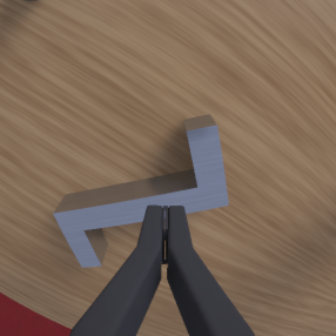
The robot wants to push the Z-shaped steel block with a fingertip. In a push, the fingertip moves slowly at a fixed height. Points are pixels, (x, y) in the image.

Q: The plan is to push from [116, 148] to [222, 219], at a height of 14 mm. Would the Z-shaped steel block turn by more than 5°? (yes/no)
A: yes

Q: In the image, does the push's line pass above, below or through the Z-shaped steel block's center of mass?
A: Above it

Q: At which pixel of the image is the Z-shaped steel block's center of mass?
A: [138, 200]

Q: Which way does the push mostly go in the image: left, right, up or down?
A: right
